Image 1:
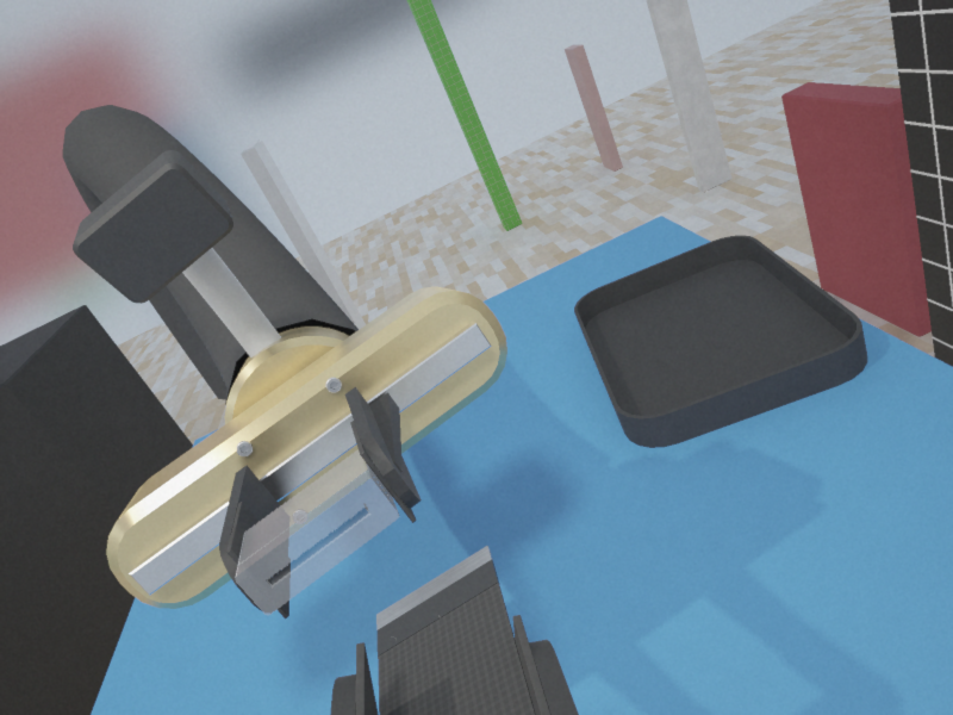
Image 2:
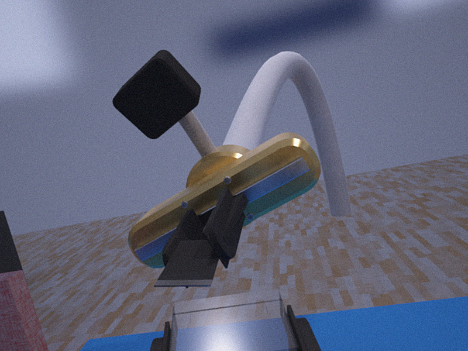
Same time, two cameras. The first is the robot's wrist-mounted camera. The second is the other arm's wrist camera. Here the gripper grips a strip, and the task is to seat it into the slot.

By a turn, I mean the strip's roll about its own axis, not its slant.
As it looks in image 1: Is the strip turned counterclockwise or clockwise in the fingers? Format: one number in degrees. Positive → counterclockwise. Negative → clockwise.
+27

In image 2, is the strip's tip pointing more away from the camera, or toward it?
Toward
